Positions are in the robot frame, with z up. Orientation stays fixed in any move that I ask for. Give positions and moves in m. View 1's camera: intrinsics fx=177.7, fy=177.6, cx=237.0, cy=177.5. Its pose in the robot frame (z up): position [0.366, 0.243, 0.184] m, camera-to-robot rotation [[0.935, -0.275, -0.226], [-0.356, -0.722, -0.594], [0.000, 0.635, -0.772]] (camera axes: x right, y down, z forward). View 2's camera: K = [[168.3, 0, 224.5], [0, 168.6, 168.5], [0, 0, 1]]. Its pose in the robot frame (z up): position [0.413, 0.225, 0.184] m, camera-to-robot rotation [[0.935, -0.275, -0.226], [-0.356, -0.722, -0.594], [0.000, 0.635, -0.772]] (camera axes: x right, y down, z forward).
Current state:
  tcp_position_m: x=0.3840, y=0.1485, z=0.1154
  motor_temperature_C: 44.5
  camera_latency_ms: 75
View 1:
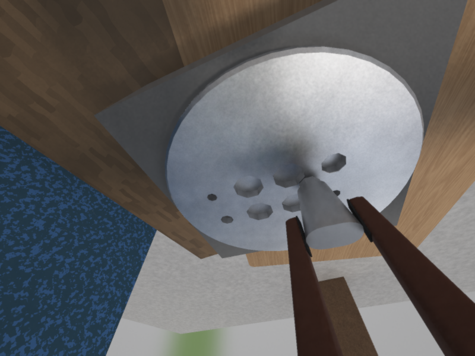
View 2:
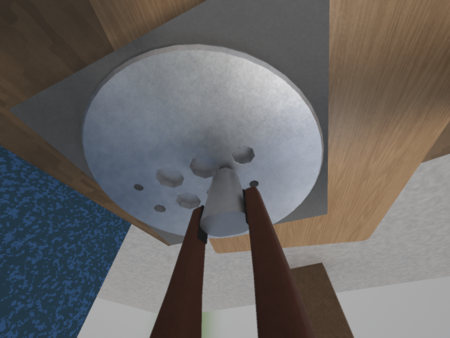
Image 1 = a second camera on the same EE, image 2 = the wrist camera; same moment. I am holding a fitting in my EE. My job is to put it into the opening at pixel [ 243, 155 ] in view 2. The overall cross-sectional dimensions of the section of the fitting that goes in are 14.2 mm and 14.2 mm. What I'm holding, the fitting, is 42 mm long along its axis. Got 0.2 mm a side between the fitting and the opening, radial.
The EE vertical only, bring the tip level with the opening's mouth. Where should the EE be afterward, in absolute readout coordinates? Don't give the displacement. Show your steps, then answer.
Now at x=0.3840, y=0.1485, z=0.1154
Move by x=0.0000, y=0.0000, z=-0.0011
x: 0.3840 + 0.0000 = 0.3840
y: 0.1485 + 0.0000 = 0.1485
z: 0.1154 - 0.0011 = 0.1143
Final answer: x=0.3840, y=0.1485, z=0.1143
